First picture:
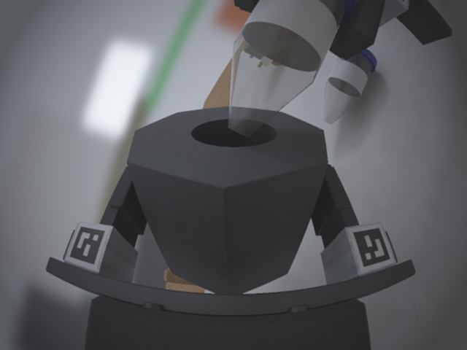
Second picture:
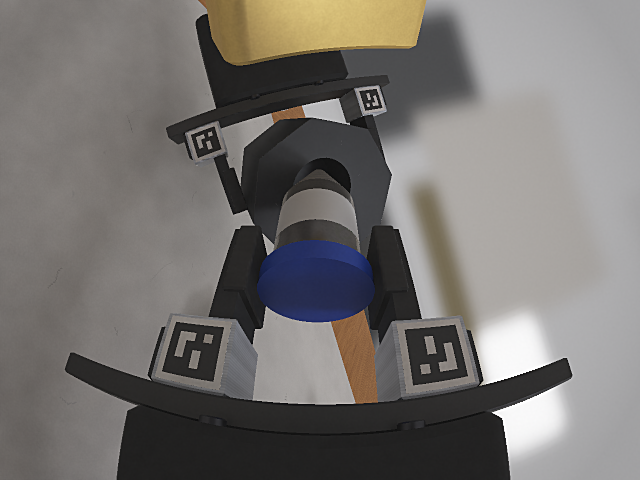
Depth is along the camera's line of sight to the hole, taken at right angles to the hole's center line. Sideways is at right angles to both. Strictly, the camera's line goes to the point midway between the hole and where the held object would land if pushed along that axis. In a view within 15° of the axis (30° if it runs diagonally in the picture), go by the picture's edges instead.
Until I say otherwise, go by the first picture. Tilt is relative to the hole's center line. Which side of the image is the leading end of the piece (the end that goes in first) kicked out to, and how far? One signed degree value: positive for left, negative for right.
25°
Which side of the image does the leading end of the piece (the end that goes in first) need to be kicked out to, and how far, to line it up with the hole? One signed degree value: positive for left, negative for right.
-25°
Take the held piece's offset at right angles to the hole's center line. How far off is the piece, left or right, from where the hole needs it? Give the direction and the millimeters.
1.4 mm right
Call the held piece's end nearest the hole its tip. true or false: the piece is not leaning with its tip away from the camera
true
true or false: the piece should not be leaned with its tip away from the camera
false
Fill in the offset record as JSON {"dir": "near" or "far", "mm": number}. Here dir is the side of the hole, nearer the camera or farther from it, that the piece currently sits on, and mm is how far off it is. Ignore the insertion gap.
{"dir": "near", "mm": 7.2}
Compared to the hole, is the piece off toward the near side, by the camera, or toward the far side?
Toward the near side, 7.2 mm.
